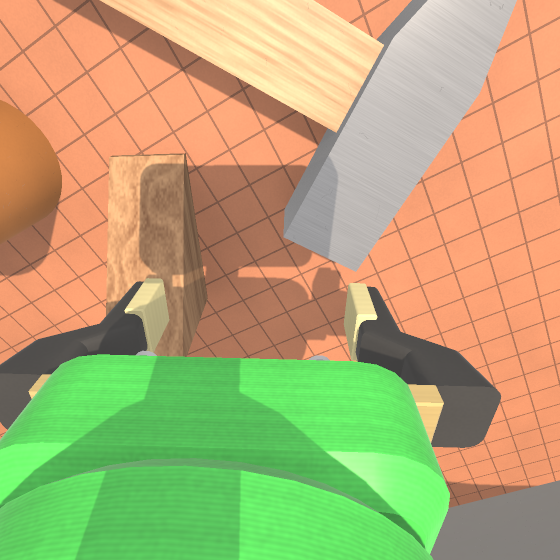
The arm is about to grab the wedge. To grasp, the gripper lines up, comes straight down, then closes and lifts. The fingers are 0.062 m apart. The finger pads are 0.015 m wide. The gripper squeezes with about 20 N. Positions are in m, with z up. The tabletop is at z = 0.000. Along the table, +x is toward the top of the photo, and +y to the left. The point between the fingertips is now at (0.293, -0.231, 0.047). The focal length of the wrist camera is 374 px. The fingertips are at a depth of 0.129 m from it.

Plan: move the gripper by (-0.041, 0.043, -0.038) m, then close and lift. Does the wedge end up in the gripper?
No.

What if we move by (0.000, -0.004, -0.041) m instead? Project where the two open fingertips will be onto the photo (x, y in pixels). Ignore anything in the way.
(202, 250) and (343, 253)

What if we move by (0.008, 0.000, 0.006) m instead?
(157, 288) and (350, 293)
